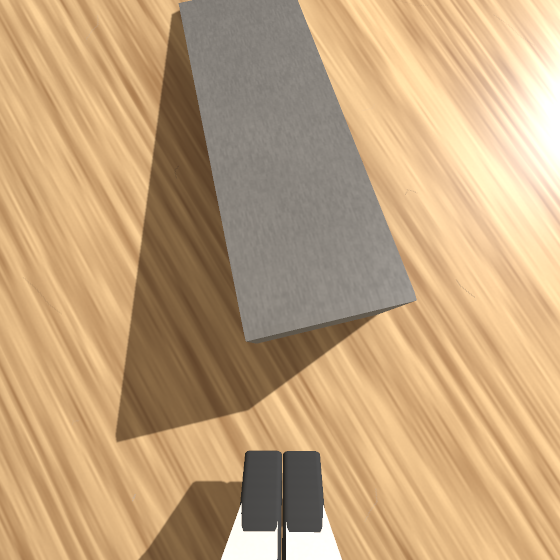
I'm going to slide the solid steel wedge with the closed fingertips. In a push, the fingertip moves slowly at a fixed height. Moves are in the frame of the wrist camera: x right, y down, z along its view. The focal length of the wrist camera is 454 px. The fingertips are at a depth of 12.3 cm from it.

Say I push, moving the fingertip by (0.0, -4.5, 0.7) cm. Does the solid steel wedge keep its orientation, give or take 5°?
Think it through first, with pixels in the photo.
The push goes from (282, 474) to (283, 308).
In the photo, it goes mostly up.
The center of mass is at (286, 186).
The push's line passes through the center of mass.
Pushing up, through the center of mass, slides it with almost no turn.
Answer: Yes

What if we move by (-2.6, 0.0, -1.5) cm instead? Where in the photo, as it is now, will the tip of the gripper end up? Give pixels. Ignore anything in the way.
(173, 501)

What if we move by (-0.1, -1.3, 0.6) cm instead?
(278, 419)

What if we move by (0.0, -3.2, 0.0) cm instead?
(282, 358)

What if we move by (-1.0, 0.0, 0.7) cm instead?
(247, 464)
